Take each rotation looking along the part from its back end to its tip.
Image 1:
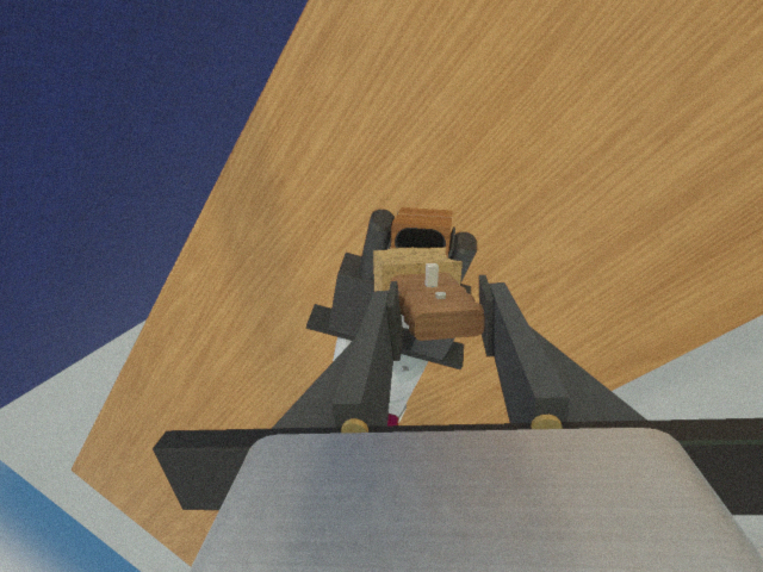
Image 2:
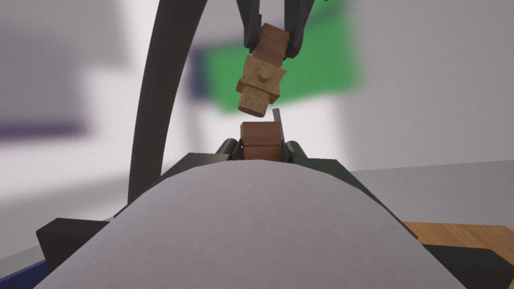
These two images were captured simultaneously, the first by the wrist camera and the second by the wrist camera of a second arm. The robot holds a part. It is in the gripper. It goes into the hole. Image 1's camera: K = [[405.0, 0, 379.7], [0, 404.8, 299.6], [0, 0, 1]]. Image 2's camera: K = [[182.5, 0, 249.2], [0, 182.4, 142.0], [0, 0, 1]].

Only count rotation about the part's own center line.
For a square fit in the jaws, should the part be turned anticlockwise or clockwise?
Anticlockwise
